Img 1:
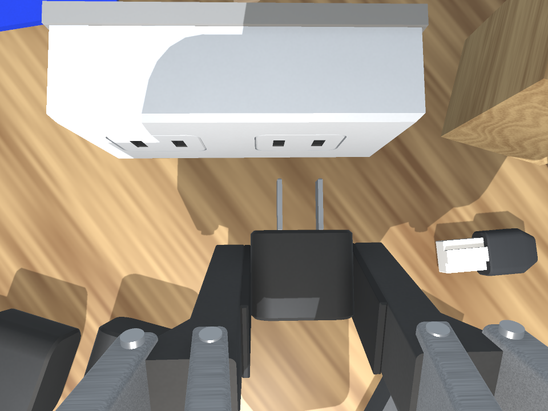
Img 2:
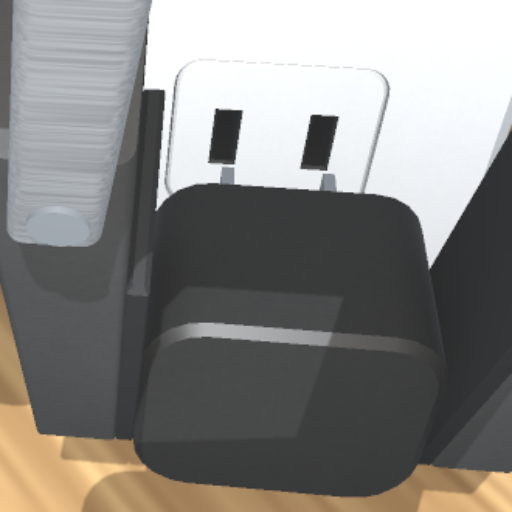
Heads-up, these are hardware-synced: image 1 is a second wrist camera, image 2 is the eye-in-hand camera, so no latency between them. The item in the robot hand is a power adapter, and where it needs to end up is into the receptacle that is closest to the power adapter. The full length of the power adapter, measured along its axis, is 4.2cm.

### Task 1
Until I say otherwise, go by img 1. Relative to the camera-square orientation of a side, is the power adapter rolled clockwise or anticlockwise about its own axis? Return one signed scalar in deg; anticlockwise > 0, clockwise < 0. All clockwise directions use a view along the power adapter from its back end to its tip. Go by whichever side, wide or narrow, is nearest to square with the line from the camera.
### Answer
-6
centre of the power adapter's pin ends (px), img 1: [299, 179]
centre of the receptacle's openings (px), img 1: [298, 143]
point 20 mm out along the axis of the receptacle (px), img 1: [299, 205]
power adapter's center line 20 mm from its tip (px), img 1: [299, 242]
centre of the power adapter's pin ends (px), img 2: [274, 189]
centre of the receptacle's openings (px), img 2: [272, 140]
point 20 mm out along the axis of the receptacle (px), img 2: [275, 229]
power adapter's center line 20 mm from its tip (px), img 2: [277, 288]
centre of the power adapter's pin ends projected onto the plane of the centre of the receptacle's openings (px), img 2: [272, 139]
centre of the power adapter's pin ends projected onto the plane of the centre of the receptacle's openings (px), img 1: [298, 143]
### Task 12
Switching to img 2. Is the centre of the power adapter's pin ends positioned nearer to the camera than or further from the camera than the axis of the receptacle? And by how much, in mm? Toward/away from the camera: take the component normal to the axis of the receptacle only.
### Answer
nearer, 0.2 mm
